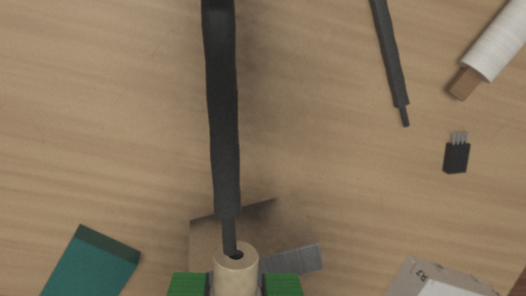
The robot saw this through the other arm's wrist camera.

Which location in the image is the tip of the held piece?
(229, 252)

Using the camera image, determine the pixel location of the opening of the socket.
(235, 254)

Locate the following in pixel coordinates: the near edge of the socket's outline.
(235, 259)

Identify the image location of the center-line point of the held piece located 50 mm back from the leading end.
(220, 57)

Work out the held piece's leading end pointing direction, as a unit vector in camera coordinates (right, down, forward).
[0.04, 0.90, 0.44]

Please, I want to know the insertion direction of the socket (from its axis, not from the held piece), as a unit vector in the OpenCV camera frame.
[-0.01, 0.86, 0.51]

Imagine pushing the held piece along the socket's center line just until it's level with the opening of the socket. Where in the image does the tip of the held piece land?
(229, 254)

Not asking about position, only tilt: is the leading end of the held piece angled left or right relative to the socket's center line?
right

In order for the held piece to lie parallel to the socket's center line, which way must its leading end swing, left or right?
left

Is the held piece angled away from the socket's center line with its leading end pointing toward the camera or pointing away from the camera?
toward

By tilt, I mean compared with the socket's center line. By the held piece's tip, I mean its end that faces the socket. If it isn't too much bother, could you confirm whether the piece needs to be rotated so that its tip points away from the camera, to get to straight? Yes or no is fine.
Yes

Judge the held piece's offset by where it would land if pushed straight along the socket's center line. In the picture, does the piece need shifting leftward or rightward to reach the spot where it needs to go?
It needs shifting rightward.

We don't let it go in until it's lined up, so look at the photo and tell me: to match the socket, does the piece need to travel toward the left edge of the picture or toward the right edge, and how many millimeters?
Toward the right edge, 1.6 mm
